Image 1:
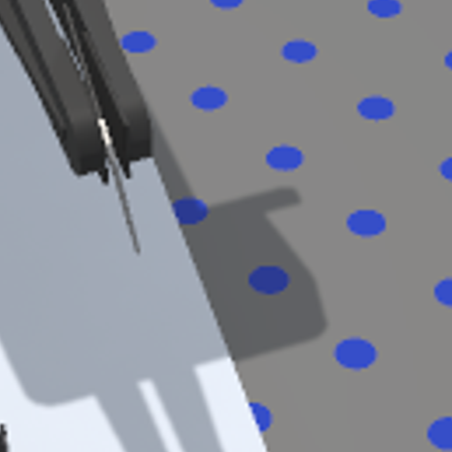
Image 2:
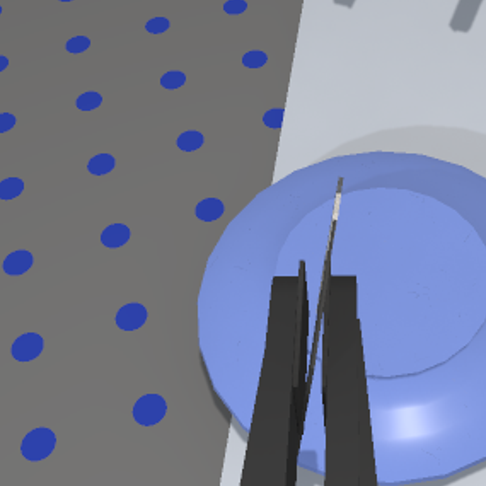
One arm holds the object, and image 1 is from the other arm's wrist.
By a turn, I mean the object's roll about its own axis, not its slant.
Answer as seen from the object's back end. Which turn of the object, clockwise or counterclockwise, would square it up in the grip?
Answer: Counterclockwise
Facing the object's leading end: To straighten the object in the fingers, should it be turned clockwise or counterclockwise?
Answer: Clockwise
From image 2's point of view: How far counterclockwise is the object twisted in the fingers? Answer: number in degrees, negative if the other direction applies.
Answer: -9
